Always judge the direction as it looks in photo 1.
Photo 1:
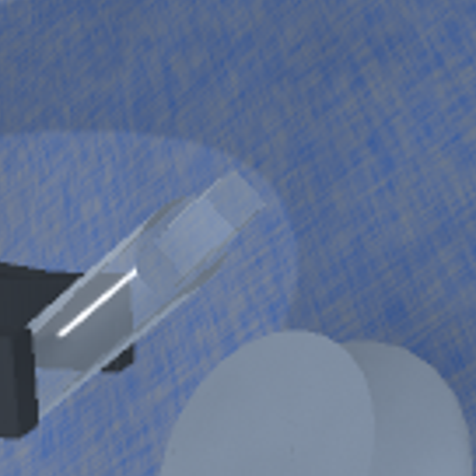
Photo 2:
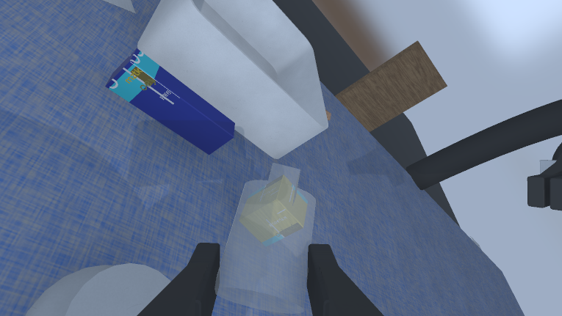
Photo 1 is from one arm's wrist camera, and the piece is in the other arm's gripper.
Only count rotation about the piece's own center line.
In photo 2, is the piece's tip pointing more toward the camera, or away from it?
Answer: Away
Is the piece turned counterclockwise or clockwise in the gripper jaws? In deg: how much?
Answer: 8° counterclockwise
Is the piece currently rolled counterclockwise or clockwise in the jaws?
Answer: Counterclockwise
